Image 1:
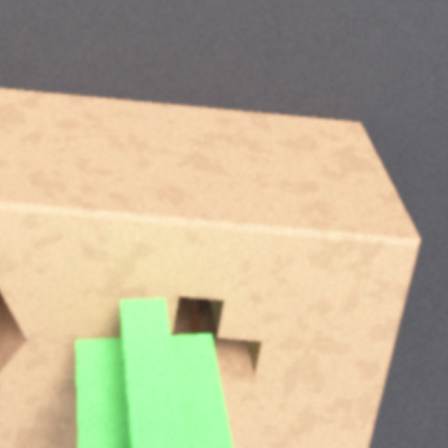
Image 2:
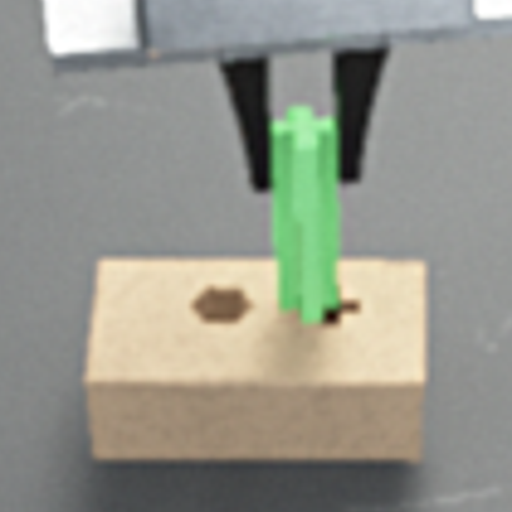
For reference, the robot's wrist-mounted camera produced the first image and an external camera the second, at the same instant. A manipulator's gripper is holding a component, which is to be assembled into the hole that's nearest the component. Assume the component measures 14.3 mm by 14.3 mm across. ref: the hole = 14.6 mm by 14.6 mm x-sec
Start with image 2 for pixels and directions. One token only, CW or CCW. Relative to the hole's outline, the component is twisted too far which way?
CCW

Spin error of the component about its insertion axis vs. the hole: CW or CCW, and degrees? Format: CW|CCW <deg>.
CCW 9

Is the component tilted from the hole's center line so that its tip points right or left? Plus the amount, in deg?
0°

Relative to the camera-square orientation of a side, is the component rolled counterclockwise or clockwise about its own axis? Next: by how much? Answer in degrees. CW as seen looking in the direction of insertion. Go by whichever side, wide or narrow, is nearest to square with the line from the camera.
Unclear from this view: probably between 14° clockwise and 14° counterclockwise. I'd look again from closer, or from another side.
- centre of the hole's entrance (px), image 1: [191, 354]
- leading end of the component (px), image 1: [143, 349]
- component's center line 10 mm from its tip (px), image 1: [150, 418]
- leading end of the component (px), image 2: [308, 304]
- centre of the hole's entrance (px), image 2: [330, 305]
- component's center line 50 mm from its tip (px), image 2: [303, 137]
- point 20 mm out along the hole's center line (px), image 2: [329, 241]
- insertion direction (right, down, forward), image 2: [-0.02, 0.68, 0.74]
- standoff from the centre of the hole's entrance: 0.1 mm
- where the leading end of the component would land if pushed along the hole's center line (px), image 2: [308, 305]
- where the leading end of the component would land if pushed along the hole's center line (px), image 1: [143, 348]

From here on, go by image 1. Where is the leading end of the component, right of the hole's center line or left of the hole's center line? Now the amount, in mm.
left, 5.0 mm

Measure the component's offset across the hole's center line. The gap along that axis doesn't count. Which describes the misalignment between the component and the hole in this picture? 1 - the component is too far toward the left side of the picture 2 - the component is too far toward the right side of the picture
1
